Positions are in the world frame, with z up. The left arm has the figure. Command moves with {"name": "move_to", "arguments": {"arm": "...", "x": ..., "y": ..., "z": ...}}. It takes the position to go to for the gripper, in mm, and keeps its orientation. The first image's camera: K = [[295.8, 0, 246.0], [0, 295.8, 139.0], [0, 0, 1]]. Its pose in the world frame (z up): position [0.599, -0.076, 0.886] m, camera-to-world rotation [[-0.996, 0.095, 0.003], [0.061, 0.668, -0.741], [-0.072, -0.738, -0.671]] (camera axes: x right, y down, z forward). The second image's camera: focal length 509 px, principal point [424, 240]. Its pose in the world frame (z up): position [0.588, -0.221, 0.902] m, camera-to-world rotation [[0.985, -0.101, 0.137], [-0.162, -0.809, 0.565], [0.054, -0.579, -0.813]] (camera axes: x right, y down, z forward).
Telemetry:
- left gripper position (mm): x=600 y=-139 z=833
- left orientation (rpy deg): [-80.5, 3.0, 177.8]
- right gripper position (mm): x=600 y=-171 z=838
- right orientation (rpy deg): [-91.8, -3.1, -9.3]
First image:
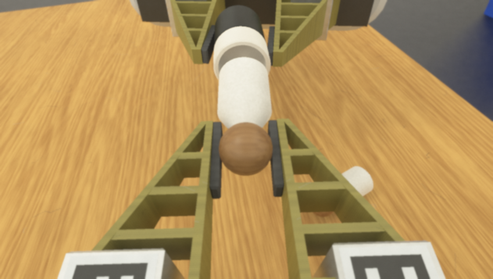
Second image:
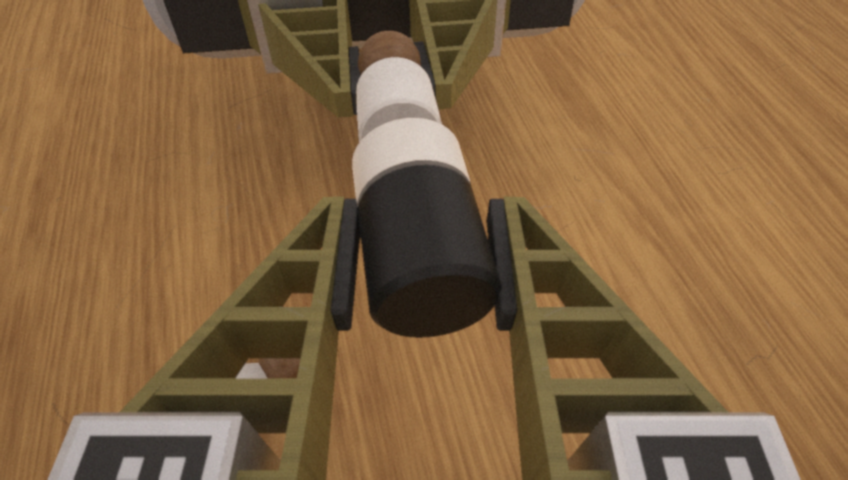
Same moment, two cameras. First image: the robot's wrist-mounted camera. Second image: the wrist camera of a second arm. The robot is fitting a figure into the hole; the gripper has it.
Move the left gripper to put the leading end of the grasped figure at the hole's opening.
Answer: {"name": "move_to", "arguments": {"arm": "left", "x": 600, "y": -144, "z": 833}}

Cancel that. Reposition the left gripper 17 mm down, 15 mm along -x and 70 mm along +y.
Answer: {"name": "move_to", "arguments": {"arm": "left", "x": 585, "y": -69, "z": 816}}
